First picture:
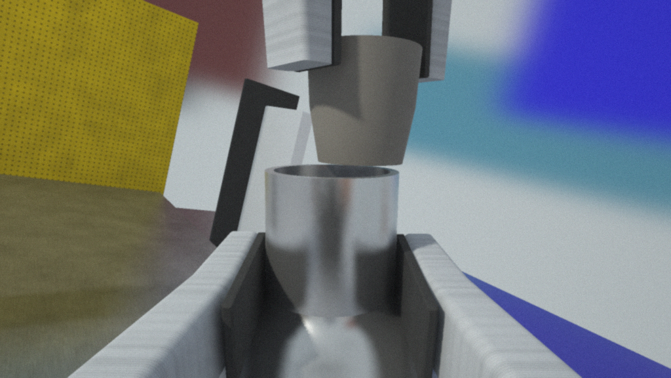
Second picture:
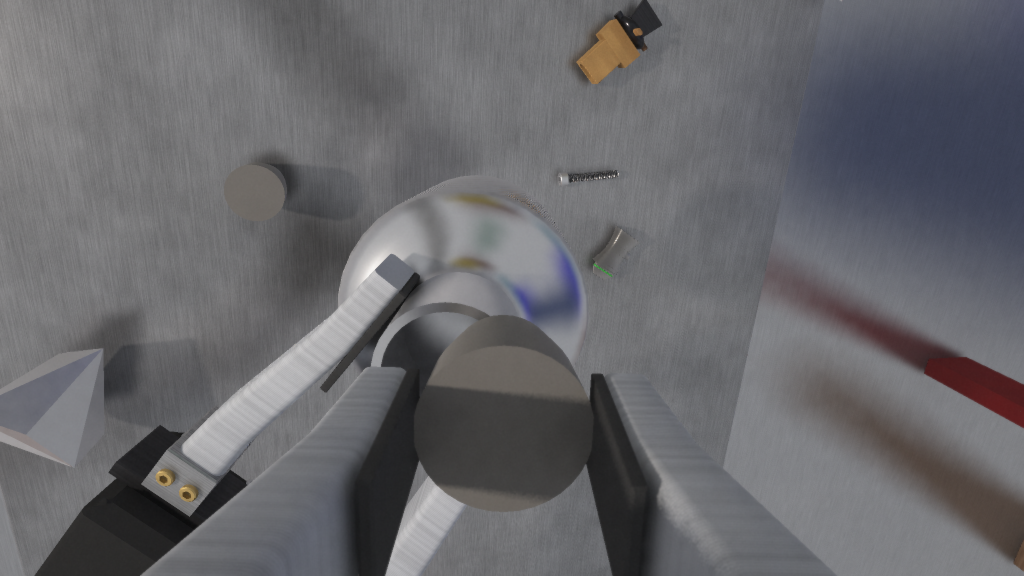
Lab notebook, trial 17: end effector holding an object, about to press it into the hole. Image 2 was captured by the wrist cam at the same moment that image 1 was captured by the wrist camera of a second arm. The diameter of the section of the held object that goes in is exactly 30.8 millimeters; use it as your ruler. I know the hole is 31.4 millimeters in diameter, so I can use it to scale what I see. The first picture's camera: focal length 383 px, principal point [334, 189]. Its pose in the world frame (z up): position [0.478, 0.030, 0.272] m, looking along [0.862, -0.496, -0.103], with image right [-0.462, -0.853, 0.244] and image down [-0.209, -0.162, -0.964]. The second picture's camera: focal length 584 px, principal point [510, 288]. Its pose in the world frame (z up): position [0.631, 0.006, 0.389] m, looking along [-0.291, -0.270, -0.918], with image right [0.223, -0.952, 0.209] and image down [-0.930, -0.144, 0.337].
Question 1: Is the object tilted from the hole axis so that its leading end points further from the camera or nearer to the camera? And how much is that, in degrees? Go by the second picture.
0 deg
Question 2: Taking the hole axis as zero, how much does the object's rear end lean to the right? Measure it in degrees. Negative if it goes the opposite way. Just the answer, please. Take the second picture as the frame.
1
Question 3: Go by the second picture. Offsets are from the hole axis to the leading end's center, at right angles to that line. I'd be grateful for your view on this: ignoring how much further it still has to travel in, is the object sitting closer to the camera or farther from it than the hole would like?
closer
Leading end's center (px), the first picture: [359, 162]
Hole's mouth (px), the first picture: [332, 170]
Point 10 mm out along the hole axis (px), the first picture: [332, 132]
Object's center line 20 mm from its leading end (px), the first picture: [362, 93]
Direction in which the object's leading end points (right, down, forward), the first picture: [-0.03, 0.99, 0.15]
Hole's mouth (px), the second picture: [447, 375]
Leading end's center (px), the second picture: [503, 366]
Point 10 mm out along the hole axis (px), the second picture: [442, 393]
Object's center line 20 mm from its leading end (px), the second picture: [503, 402]
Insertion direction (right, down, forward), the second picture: [0.00, -0.24, 0.97]
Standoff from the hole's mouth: 1.3 mm
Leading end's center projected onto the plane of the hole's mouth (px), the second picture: [503, 364]
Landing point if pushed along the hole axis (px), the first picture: [359, 166]
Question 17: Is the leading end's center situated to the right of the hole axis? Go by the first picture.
Yes
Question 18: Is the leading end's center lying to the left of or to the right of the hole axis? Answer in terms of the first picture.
Right
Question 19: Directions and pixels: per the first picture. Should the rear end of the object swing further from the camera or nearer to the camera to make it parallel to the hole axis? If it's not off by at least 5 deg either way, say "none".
none
